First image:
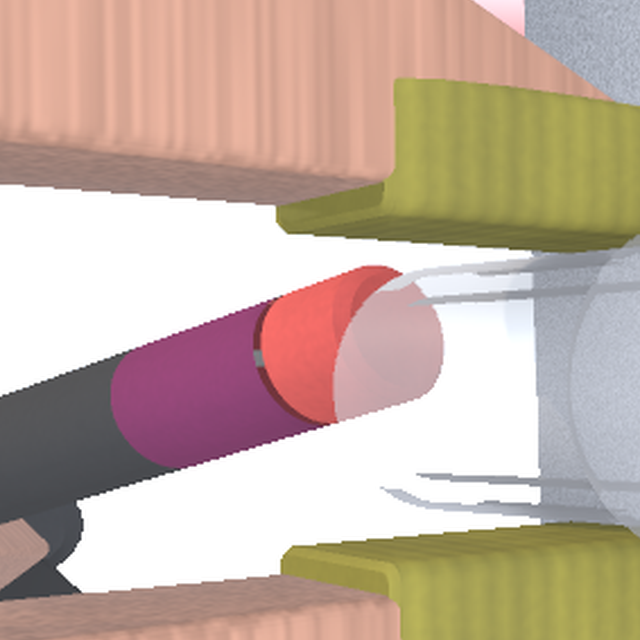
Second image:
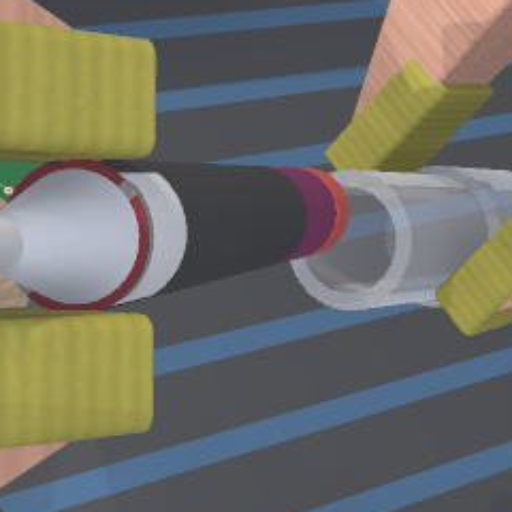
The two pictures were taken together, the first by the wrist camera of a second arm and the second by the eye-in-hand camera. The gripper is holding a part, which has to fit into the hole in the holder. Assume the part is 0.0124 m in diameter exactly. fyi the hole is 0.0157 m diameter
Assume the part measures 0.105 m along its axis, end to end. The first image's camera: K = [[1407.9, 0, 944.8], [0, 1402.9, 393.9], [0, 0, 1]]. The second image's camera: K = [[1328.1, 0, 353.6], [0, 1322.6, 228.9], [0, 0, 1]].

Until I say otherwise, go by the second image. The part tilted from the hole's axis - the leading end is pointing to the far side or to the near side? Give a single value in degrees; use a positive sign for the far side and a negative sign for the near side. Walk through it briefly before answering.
If it were straight, the part would be seen about 30° from end-on
It's seen about 12° from end-on
Its back end leans 30 - 12 = 18° to the near side, so its leading end points to the far side
Final answer: 18

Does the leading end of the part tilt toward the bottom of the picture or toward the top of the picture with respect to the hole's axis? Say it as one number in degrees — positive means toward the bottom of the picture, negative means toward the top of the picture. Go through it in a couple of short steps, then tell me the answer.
Leading end at [307, 211]
50 mm back along its center line: [208, 222]
If it were straight, that would be at [78, 211]
The difference has a component of 13.7 px toward the bottom of the picture
At about 9.26 px/mm, that's 13.7 / 9.26 = 1.5 mm
Its back end leans asin(1.5 / 50) = 2° that way, so its leading end points toward the top of the picture
Final answer: -2

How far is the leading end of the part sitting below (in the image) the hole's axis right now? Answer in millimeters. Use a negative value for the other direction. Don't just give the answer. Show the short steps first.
Leading end at [307, 211], hole at [347, 240]
Gap along the axis ≈ 6.4 mm
Pushed straight in, it lands at [329, 211]
Its miss has a component of 29.2 px toward the top of the picture
Scale that way ≈ 6.8 px/mm
Offset = 29.2 / 6.8 = 4.3 mm
Final answer: -4.3

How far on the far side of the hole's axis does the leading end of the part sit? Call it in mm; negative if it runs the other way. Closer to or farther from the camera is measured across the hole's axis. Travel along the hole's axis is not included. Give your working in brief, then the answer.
The second image: leading end at [307, 211], hole at [347, 240]
The first image: leading end at [399, 330], hole at [448, 388]
Let g be the gap along the axis, d the offset away from the second image's camera, and s the offset downward in the second image
s ≈ -4.3 mm
In the second image it looks 5.5 mm out along the axis: 0.48 g + 0.88 d + 0.02 s = 5.5
In the first image it looks 4.0 mm out along the axis: 0.56 g - 0.64 d - 0.53 s = 4.0
Solving: g = 6.4 mm, d = 2.9 mm
Final answer: 2.9
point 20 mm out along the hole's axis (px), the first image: [321, 389]
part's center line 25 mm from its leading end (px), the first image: [202, 394]
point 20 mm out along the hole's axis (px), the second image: [275, 243]
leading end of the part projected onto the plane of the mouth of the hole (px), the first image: [442, 327]
